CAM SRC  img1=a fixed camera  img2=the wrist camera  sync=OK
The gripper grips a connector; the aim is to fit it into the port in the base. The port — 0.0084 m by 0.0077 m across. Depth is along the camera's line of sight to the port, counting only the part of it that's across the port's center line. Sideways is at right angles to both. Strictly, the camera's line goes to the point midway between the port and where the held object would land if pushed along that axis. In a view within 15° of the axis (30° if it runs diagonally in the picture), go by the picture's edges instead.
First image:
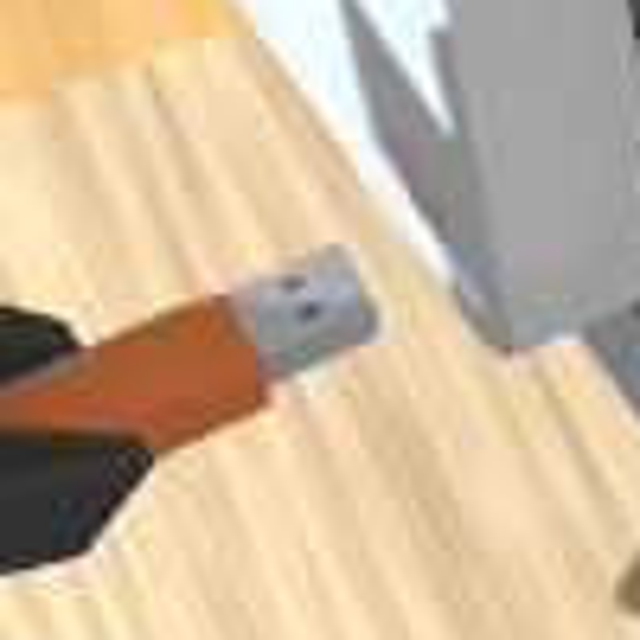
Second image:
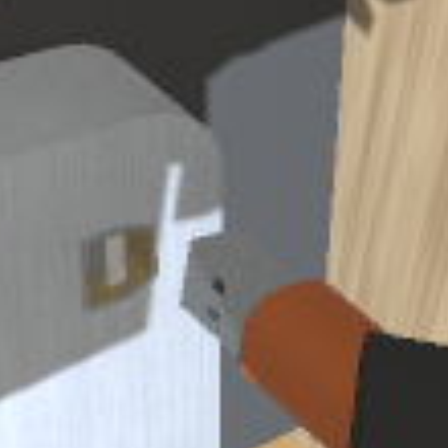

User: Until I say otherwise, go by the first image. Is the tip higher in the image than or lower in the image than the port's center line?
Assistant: lower
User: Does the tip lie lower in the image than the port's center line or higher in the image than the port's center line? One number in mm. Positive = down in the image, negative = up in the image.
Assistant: +6.4
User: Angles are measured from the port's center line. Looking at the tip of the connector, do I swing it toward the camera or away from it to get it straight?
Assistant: Away
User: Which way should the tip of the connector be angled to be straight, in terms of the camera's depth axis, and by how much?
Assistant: Away from the camera, 2°
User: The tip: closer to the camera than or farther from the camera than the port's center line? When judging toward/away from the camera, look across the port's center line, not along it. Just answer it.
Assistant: farther
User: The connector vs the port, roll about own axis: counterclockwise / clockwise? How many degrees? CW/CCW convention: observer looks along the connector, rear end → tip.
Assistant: 9° clockwise
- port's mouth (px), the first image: (420, 191)
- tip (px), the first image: (360, 294)
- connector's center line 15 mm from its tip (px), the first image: (214, 361)
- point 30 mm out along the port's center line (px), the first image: (127, 321)
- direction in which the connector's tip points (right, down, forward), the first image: [0.84, -0.45, 0.30]
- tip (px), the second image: (212, 263)
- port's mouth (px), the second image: (119, 264)
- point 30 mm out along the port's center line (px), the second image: (283, 425)
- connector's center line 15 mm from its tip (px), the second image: (301, 341)
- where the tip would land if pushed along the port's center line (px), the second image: (166, 221)
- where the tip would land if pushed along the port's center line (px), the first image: (446, 255)
